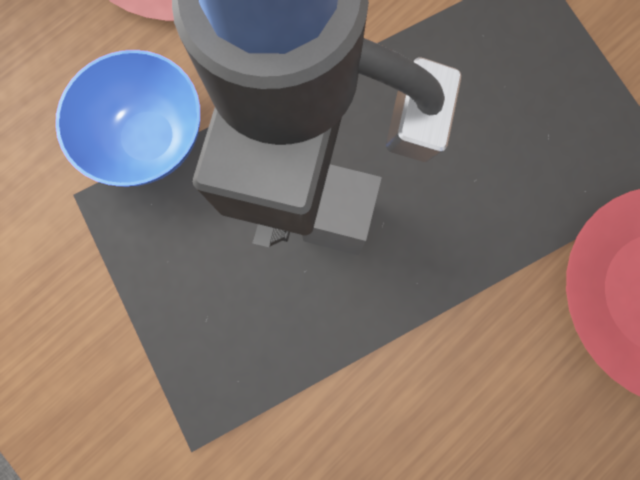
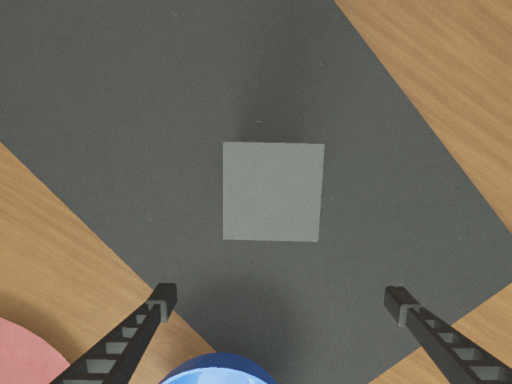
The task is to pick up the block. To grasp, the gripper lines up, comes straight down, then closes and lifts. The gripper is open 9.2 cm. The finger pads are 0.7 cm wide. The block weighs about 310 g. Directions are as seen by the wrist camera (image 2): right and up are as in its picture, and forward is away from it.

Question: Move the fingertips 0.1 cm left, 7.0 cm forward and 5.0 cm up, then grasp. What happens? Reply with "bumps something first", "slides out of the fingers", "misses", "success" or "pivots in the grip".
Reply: success
